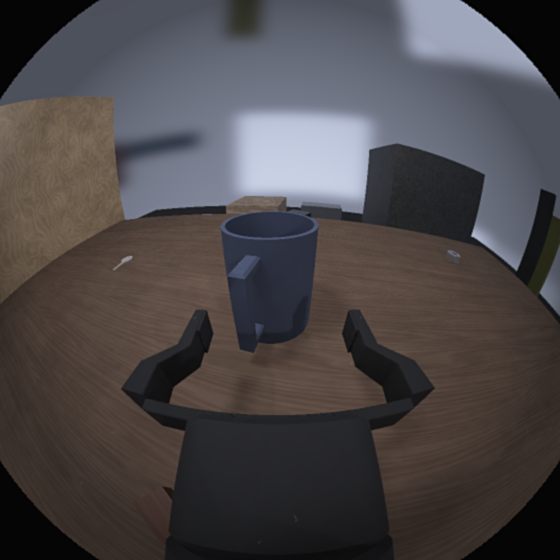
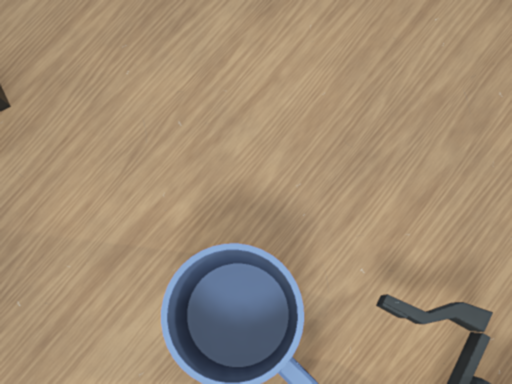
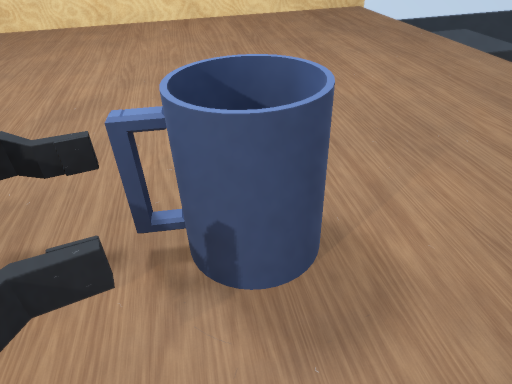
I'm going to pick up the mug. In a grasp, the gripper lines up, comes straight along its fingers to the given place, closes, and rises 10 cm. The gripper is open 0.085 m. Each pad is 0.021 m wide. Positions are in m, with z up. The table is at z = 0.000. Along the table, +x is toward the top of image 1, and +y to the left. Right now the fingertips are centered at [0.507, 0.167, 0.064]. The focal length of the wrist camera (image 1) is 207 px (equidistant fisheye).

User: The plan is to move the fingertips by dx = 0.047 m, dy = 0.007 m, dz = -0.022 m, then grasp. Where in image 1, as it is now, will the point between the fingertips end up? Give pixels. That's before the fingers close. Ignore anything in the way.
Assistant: [270, 303]

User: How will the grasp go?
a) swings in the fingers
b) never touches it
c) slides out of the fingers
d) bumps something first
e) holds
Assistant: e
